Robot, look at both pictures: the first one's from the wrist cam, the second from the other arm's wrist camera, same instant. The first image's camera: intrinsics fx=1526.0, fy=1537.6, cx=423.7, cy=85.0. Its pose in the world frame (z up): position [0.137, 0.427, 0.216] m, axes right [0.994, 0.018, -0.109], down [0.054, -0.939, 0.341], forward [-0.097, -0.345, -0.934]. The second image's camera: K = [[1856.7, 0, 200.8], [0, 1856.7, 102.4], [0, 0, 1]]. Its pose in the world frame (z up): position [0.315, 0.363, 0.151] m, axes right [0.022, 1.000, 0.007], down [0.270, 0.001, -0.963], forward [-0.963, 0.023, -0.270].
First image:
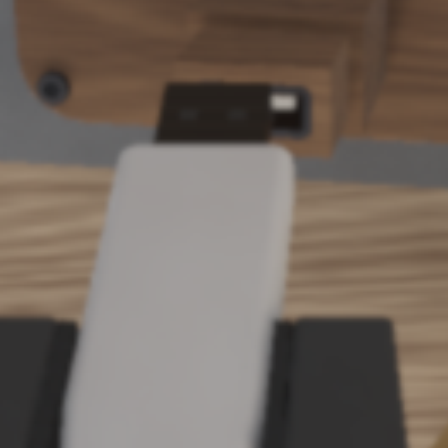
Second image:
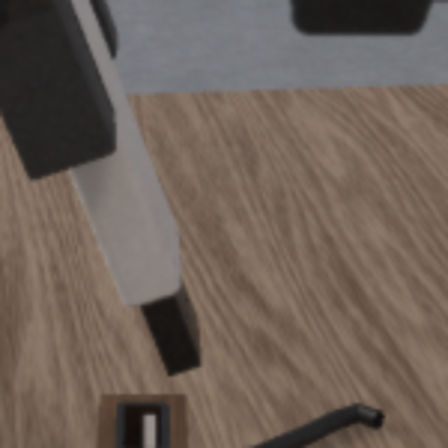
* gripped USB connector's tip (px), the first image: [220, 96]
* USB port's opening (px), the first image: [253, 110]
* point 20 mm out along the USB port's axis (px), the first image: [213, 176]
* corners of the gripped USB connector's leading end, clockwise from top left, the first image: [164, 81], [271, 81], [274, 112], [169, 112]
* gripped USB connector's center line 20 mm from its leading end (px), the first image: [200, 222]
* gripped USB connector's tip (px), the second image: [184, 348]
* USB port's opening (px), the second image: [142, 426]
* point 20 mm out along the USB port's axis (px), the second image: [142, 278]
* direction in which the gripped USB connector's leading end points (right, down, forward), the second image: [0.33, 0.87, 0.37]
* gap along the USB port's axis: 9.9 mm
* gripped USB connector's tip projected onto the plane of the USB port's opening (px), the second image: [183, 420]
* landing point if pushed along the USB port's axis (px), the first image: [239, 67]
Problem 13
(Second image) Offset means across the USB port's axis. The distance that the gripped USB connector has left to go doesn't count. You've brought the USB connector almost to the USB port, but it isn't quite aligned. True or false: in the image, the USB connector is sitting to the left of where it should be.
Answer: False
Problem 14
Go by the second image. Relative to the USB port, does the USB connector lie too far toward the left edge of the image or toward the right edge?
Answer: It lies too far toward the right edge.
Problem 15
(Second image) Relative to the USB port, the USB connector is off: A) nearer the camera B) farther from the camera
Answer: B
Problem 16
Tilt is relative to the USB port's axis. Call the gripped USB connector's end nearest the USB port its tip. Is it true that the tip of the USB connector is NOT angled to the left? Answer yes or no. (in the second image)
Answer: yes
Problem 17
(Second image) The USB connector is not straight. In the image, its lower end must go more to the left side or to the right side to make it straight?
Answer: left
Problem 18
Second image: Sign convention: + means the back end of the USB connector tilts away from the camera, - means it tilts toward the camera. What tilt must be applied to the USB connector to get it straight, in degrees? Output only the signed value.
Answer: +6.7
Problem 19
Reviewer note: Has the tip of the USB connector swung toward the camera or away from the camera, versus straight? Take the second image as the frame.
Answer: The tip has swung 6.7° away from the camera.
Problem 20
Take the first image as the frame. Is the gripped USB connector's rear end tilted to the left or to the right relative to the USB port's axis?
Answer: right
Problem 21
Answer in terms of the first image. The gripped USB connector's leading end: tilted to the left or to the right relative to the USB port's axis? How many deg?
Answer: left, 5.9°
